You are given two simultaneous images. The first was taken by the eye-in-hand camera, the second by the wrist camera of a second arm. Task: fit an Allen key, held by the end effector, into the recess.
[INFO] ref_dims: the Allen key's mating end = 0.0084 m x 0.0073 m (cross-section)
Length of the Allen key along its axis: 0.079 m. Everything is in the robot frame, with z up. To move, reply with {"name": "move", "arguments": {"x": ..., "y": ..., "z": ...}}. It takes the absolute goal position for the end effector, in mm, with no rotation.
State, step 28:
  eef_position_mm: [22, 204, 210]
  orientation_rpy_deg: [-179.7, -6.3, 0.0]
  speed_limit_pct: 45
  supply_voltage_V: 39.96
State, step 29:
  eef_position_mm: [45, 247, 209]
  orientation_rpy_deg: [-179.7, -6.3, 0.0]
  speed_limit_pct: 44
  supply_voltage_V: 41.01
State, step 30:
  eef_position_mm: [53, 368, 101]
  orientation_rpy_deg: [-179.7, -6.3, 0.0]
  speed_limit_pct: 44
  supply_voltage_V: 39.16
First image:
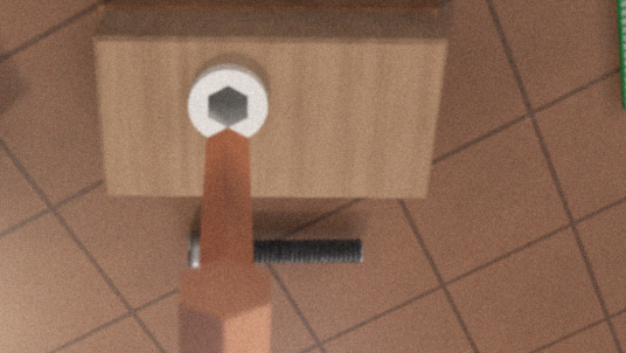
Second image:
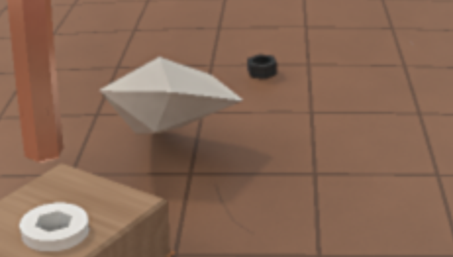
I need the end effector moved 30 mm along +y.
{"name": "move", "arguments": {"x": 53, "y": 398, "z": 101}}
